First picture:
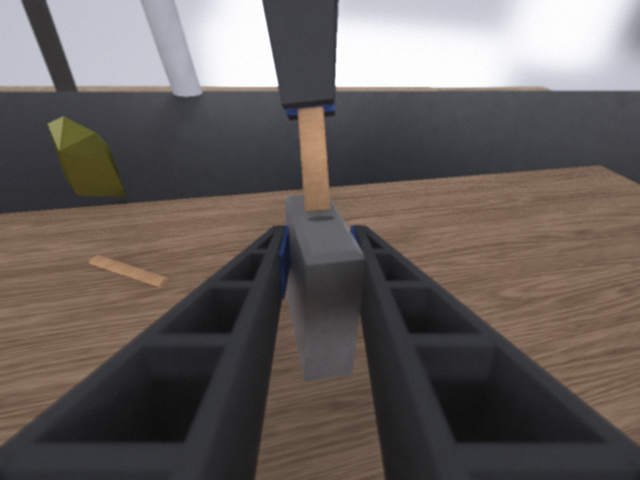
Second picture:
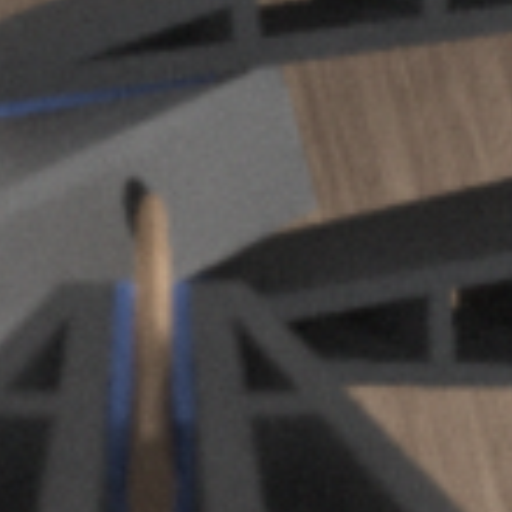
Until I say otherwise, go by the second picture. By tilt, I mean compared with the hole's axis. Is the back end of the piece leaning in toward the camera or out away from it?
toward
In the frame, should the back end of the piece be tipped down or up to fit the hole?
up
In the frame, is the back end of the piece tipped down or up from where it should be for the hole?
down
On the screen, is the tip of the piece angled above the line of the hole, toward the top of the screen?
Yes
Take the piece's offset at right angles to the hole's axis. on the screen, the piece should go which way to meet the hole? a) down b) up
b
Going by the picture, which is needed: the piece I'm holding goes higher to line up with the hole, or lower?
higher
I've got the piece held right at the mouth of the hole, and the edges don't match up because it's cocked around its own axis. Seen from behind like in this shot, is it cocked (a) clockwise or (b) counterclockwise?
a
